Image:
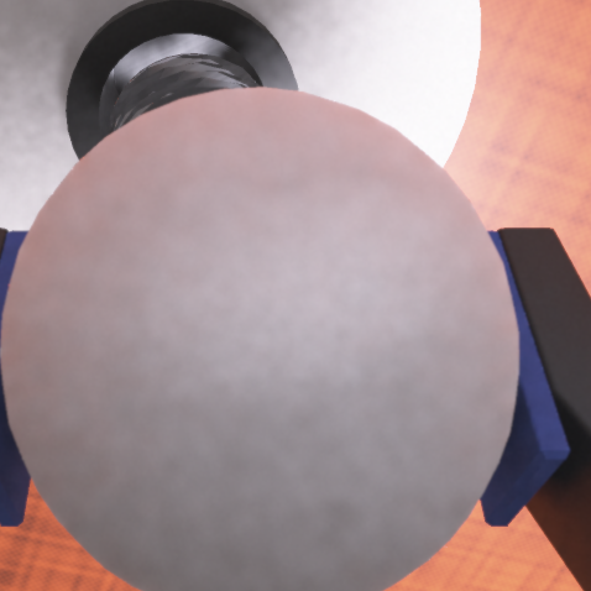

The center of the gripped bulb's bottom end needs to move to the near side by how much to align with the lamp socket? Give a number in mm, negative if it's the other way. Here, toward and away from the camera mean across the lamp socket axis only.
1

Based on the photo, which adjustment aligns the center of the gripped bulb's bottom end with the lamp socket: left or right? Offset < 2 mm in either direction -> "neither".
neither

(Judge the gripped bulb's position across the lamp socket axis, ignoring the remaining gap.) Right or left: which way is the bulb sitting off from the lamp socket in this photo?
right

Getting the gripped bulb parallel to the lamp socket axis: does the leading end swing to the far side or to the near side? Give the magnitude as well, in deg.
Near side, 1°

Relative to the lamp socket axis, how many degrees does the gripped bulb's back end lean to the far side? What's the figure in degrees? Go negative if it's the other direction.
-1

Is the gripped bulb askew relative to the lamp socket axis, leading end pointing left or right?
Left

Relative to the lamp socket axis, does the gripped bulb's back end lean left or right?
Right
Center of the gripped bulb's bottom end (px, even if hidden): (190, 130)
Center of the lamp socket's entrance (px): (184, 117)
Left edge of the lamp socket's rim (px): (98, 117)
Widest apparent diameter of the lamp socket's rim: 170 px
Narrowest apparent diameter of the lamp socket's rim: 159 px
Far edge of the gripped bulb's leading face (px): (190, 198)
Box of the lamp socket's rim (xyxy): [99, 33, 268, 193]
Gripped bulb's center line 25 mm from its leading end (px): (211, 197)
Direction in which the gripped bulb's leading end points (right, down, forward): [-0.15, -0.37, 0.92]
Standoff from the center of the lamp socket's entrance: 4 mm
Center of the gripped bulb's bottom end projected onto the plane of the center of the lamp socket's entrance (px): (190, 120)
